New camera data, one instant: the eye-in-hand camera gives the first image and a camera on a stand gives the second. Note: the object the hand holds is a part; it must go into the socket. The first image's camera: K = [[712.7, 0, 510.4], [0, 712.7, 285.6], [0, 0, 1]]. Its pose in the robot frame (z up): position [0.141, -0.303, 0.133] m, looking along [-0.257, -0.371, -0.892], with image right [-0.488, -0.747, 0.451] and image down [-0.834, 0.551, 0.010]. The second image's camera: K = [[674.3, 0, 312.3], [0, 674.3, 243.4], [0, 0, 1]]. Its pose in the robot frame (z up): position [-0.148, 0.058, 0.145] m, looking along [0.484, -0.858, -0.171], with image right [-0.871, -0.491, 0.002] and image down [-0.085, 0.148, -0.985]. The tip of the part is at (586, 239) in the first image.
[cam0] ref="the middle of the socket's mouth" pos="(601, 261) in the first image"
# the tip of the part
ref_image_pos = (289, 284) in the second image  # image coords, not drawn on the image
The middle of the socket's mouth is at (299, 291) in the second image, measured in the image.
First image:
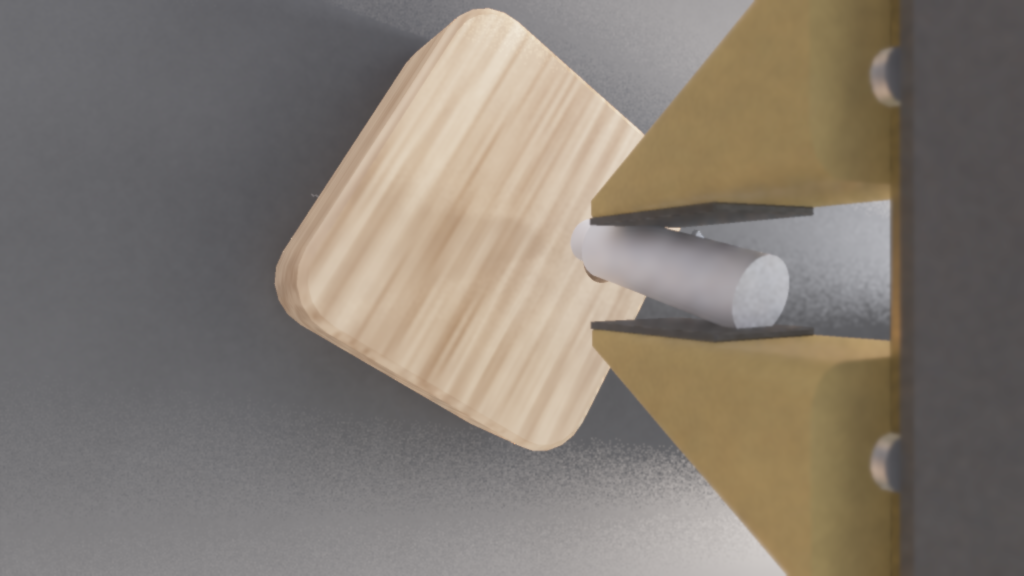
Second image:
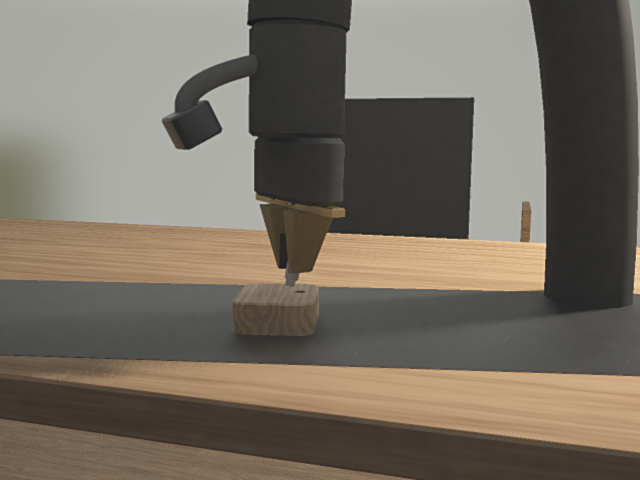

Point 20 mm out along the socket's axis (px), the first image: (672, 258)
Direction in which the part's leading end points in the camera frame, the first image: [-0.54, -0.25, 0.80]
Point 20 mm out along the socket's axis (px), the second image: (299, 265)
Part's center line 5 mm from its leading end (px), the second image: (291, 278)
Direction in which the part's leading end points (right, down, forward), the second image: [-0.22, 0.92, 0.32]
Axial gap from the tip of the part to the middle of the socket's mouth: 5.3 mm
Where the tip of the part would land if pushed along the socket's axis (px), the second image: (289, 291)
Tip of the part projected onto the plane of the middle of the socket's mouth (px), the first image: (570, 241)
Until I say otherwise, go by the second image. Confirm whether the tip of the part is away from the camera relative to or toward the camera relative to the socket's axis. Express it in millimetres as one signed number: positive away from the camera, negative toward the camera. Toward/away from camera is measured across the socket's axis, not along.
0.3
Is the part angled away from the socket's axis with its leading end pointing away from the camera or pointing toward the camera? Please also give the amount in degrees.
Away, 10°
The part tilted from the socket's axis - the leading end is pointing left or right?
Left
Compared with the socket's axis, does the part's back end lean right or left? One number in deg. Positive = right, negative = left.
12
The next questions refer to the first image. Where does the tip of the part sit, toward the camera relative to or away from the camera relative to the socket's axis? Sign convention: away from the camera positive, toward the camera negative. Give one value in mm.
-6.5
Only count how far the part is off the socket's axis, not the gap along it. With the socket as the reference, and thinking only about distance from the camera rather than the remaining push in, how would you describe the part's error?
Closer to the camera than the target
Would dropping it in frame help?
Yes
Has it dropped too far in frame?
No
